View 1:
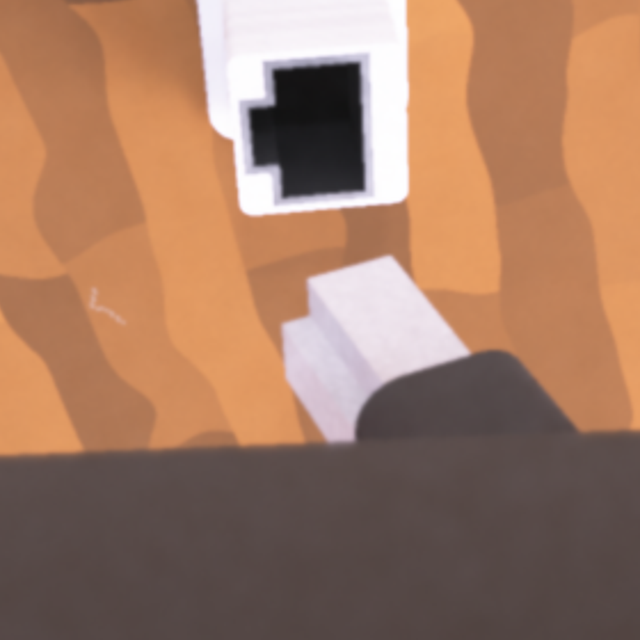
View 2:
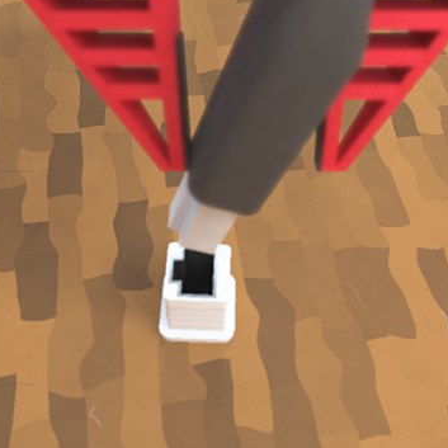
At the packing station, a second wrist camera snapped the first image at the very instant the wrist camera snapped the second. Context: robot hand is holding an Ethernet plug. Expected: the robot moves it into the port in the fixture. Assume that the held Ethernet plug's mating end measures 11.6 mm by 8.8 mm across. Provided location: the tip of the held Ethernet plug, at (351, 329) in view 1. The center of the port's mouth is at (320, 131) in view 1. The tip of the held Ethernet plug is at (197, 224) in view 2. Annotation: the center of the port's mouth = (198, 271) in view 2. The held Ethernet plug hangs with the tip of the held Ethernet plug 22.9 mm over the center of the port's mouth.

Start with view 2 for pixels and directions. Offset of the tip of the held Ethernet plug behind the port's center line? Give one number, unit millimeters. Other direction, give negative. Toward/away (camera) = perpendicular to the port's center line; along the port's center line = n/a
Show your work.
View 2: tip at (197, 224), port at (198, 271)
View 1: tip at (351, 329), port at (320, 131)
Let g be the gap along the axis, d the offset away from view 2's camera, and s the offset to the right in view 2
s ≈ -0.1 mm
In view 2 it looks 8.7 mm out along the axis: 0.52 g + 0.86 d = 8.7
In view 1 it looks 14.7 mm out along the axis: 0.5 g - 0.86 d + 0.04 s = 14.7
Solving: g = 22.9 mm, d = -3.8 mm
Answer: -3.8

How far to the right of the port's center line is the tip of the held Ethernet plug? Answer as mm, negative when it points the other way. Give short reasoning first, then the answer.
Tip at (197, 224), port at (198, 271)
Gap along the axis ≈ 22.9 mm
Pushed straight in, it lands at (197, 285)
Its miss has a component of 0.6 px to the left
Scale that way ≈ 4.48 px/mm
Offset = 0.6 / 4.48 = 0.1 mm
Answer: -0.1

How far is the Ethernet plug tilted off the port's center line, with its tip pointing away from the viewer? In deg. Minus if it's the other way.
1

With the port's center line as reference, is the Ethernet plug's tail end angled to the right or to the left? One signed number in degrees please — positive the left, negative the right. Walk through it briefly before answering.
Tip at (197, 224)
30 mm back along its center line: (261, 110)
If it were straight, that would be at (196, 97)
The difference has a component of 64.4 px to the right
At about 7.11 px/mm, that's 64.4 / 7.11 = 9.1 mm
Its tail end leans asin(9.1 / 30) = 18° that way, so its tip points to the left
Answer: -18

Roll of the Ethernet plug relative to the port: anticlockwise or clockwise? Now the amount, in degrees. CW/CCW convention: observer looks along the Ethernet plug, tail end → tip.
0°
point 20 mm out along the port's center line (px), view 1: (344, 267)
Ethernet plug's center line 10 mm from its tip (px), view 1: (407, 405)
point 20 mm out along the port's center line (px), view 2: (198, 218)
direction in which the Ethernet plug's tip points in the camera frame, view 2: [-0.38, 0.47, 0.80]
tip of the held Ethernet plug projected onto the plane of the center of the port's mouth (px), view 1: (323, 169)
